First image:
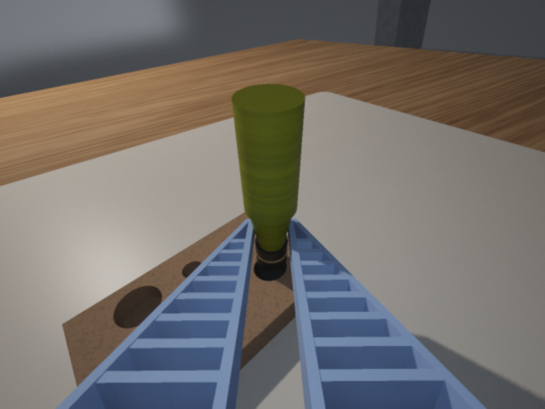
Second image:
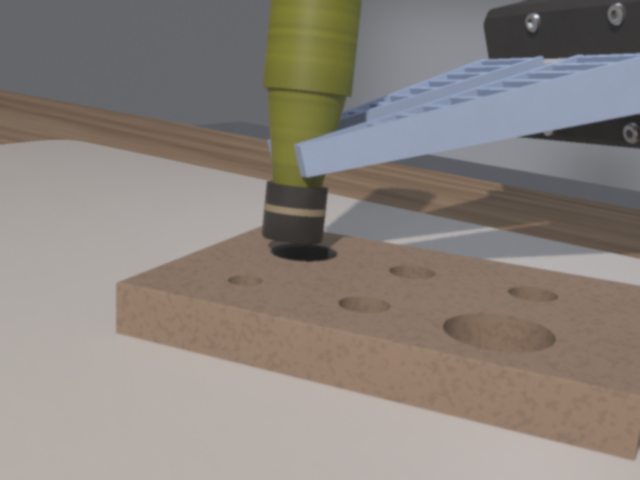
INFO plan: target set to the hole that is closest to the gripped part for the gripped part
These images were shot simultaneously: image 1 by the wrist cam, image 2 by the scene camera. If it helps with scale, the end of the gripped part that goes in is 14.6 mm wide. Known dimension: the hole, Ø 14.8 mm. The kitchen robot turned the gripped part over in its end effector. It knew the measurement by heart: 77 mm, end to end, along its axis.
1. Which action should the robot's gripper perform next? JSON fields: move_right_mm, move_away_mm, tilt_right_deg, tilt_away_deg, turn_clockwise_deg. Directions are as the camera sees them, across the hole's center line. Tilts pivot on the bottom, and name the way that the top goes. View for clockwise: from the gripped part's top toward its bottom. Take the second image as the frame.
{"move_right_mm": 3.0, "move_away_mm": 0.0, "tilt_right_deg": -3, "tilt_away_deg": -7, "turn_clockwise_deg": 0}
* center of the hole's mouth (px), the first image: (270, 267)
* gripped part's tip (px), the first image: (271, 258)
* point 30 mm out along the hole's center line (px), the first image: (261, 219)
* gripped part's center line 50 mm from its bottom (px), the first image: (269, 173)
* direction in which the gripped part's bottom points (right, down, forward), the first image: [0.01, 0.73, 0.68]
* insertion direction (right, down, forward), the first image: [0.11, 0.79, 0.60]
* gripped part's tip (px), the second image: (291, 239)
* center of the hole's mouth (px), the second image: (304, 252)
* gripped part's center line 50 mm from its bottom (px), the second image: (314, 23)
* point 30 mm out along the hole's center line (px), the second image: (310, 125)
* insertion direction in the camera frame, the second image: [-0.05, 0.97, 0.25]
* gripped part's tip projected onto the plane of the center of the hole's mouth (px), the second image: (291, 251)
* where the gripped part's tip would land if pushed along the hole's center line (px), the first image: (272, 262)
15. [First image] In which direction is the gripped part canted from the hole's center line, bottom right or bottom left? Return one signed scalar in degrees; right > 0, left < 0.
-5
